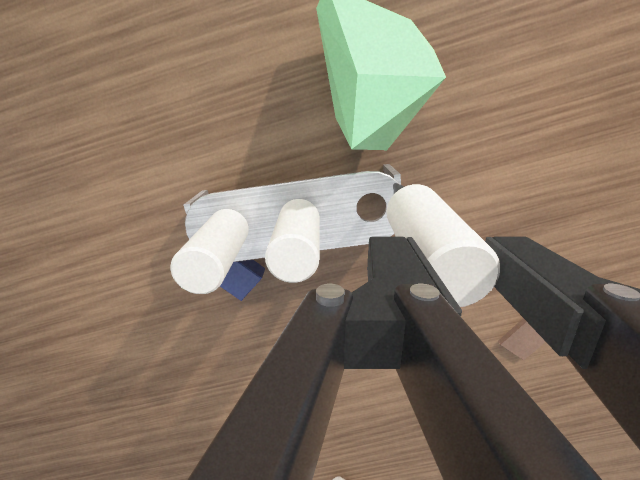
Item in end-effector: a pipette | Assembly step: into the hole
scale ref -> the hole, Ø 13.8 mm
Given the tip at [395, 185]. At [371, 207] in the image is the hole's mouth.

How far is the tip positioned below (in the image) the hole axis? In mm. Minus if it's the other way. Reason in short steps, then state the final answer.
Tip at [395, 185], hole at [371, 207]
Gap along the axis ≈ 5.8 mm
Pushed straight in, it lands at [392, 182]
Its miss has a component of 25.4 px up in the image
Scale that way ≈ 2.18 px/mm
Offset = 25.4 / 2.18 = 11.7 mm
Answer: -11.7

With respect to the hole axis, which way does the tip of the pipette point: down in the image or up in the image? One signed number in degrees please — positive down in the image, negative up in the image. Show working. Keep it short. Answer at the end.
Tip at [395, 185]
50 mm back along its center line: [430, 234]
If it were straight, that would be at [431, 225]
The difference has a component of 9.6 px down in the image
At about 3.26 px/mm, that's 9.6 / 3.26 = 2.9 mm
Its rear end leans asin(2.9 / 50) = 3° that way, so its tip points up in the image
Answer: -3

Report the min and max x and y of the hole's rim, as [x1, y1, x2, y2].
[356, 192, 386, 222]

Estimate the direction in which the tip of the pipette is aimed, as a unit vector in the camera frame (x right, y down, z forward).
[0.00, -0.43, 0.90]

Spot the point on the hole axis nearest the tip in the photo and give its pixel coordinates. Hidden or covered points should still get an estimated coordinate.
[373, 211]
